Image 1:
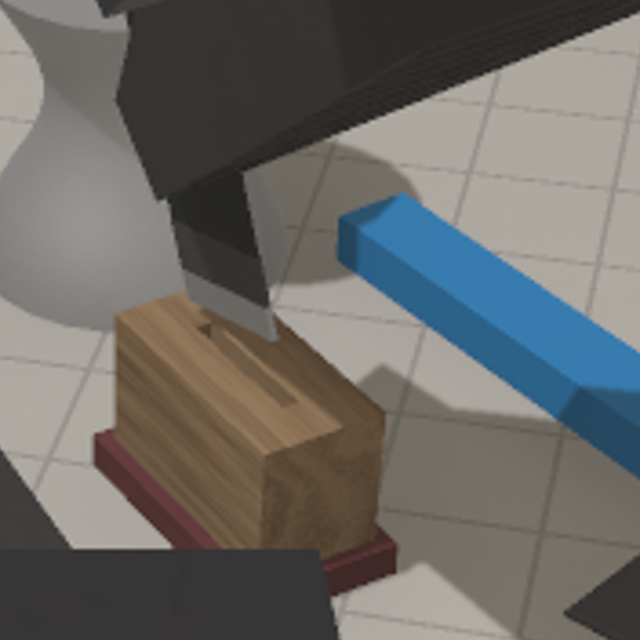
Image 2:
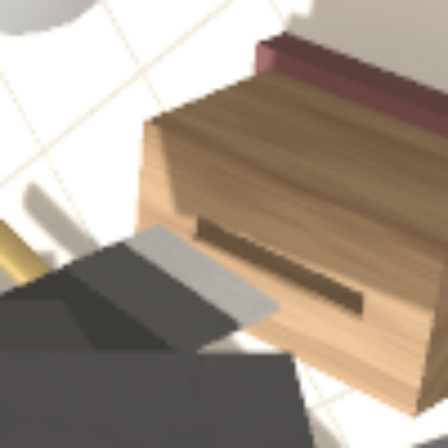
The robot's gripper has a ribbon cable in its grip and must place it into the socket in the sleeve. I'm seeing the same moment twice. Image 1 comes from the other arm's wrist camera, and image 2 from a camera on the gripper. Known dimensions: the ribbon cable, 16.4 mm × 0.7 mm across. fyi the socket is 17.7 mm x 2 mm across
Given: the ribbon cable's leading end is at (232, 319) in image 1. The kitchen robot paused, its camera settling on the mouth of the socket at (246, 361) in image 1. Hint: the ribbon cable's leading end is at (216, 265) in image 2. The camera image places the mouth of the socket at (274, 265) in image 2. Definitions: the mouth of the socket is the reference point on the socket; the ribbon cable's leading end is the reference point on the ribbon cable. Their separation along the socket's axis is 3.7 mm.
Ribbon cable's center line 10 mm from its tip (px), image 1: (214, 237)
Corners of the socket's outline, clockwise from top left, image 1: (196, 325), (211, 320), (299, 399), (283, 404)
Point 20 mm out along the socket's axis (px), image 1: (254, 201)
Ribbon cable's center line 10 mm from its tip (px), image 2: (118, 310)
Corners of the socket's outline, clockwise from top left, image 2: (195, 217), (362, 295), (359, 316), (193, 237)
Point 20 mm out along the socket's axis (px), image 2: (110, 351)
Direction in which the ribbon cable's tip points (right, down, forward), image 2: [0.84, -0.40, 0.38]
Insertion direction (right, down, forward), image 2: [0.71, -0.38, 0.59]
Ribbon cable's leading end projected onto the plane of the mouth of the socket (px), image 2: (245, 251)
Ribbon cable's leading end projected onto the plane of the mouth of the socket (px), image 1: (231, 347)

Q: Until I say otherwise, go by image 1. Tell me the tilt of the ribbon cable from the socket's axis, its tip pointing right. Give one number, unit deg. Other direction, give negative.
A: 13

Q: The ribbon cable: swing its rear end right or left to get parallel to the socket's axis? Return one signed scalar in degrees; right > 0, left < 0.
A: 13

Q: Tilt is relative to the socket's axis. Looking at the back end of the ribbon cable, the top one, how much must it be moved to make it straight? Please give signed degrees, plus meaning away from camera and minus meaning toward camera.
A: -6°

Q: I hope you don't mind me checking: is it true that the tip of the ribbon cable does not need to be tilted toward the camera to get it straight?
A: Yes

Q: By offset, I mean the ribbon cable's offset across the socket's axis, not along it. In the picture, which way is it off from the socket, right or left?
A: left

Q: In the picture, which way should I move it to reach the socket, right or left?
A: right

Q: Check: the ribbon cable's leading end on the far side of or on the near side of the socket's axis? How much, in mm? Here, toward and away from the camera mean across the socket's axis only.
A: Far side, 3 mm

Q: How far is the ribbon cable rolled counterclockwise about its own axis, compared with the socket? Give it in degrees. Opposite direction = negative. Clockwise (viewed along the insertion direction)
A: 3

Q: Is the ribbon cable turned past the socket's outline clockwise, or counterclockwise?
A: counterclockwise

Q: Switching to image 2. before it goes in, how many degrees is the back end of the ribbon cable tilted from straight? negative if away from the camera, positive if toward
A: -14°
